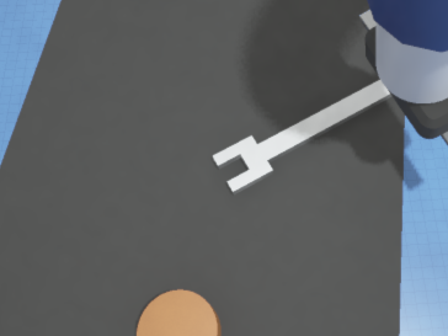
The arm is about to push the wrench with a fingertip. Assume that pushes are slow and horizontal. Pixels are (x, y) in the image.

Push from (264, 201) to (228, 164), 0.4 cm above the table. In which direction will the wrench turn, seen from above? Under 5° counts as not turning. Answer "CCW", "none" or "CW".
CW
